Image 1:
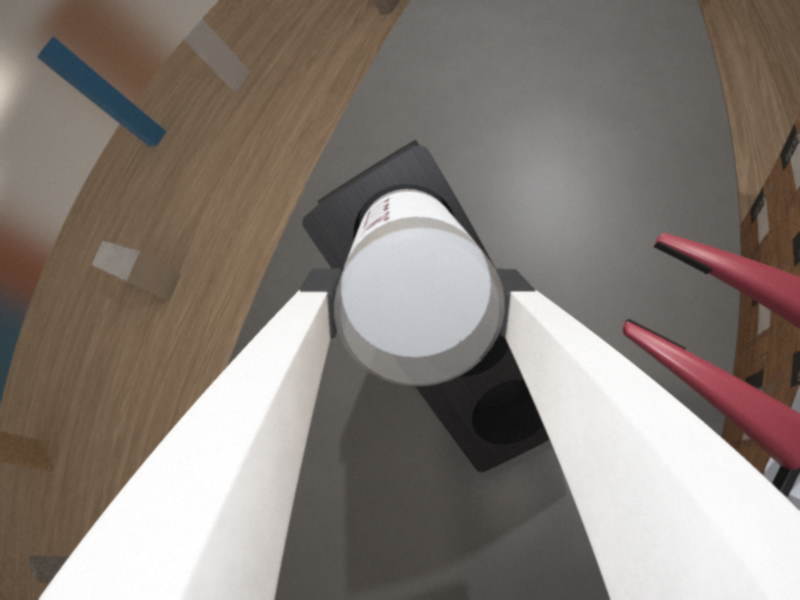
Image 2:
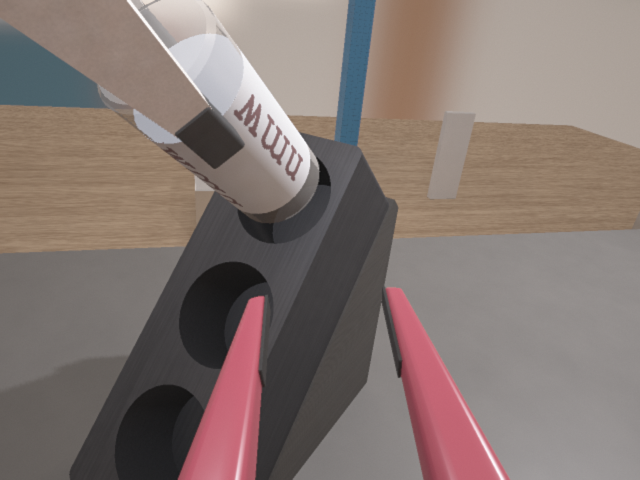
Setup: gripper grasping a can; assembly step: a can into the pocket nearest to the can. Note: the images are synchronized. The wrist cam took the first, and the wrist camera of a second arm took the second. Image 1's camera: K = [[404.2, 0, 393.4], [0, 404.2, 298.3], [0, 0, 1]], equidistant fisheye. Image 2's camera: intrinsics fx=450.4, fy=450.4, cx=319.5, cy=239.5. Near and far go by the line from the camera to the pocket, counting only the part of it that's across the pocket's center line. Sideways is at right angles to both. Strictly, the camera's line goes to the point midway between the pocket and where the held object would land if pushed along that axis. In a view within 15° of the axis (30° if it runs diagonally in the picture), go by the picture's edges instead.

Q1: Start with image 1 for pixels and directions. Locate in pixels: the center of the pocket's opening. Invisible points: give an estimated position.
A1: [405, 236]
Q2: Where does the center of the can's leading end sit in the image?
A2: [407, 235]
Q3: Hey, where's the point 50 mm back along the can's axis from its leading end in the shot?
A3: [412, 266]
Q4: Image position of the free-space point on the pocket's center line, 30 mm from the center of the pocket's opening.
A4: [408, 252]
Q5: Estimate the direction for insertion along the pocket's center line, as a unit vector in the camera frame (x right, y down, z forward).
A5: [-0.01, -0.37, 0.93]
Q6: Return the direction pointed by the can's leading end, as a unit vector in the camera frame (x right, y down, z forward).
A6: [-0.01, -0.37, 0.93]
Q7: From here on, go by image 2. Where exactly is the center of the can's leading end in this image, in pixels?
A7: [278, 182]
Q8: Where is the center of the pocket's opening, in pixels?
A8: [282, 195]
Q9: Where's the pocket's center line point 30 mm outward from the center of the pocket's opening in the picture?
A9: [254, 167]
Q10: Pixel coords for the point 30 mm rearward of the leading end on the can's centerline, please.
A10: [248, 151]
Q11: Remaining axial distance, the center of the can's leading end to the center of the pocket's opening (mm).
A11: 10.5 mm
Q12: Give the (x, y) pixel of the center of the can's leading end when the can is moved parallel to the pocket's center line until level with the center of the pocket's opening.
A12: [287, 191]
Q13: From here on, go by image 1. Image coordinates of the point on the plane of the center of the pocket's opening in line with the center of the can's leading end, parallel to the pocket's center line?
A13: [406, 230]
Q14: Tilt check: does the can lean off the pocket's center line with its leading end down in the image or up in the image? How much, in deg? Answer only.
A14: 0 degrees
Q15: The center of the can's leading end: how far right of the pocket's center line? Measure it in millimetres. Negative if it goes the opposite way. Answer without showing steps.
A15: +0.1
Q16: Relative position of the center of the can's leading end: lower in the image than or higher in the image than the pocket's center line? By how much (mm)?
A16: Higher, 2.9 mm
